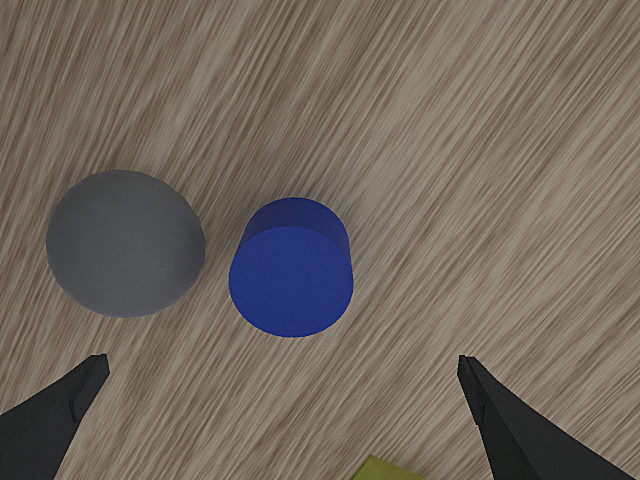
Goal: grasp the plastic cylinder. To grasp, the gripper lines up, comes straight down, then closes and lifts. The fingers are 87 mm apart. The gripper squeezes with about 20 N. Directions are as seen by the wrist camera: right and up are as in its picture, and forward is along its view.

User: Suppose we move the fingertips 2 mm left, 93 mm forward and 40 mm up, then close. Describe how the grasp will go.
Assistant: It slips out as the fingers close.

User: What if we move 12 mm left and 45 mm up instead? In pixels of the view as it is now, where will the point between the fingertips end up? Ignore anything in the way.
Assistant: (235, 184)

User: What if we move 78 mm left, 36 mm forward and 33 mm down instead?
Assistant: (46, 438)

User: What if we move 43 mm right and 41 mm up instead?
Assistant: (454, 200)
